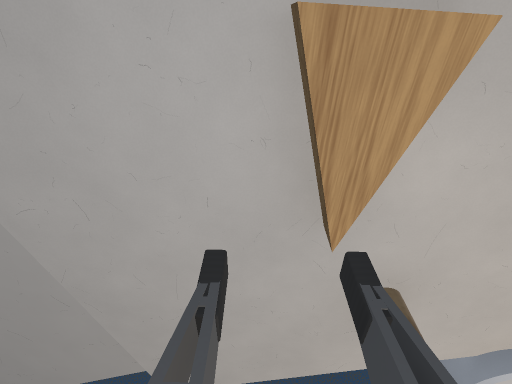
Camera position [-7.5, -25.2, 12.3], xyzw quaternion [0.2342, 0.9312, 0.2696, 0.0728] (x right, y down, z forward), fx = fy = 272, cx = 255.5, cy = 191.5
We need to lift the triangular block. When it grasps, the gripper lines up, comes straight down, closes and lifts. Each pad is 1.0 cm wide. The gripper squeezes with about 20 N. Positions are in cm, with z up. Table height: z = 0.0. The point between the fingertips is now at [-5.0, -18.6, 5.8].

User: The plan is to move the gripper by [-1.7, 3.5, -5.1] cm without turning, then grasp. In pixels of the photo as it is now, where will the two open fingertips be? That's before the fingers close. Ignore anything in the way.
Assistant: [297, 222] and [368, 223]

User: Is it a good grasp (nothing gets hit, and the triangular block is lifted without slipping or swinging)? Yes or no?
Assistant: Yes
